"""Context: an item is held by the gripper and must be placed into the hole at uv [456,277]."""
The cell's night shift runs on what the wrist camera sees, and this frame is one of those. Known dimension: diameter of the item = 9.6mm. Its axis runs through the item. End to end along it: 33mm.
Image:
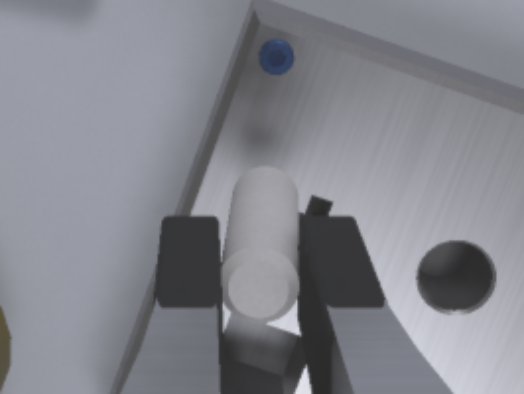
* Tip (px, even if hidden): [265, 195]
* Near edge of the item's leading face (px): [258, 172]
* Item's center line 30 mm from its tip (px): [258, 280]
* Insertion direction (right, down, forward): [0.04, -0.16, 0.99]
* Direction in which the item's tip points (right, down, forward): [0.08, -0.16, 0.98]
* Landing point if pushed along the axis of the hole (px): [264, 175]
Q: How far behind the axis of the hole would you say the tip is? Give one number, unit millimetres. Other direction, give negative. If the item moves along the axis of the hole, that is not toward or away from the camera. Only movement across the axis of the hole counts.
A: -24.0
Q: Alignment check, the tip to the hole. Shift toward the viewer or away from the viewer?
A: Away
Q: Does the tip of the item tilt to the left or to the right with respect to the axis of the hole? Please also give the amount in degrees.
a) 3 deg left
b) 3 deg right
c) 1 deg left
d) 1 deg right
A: b
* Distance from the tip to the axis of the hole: 34.0 mm
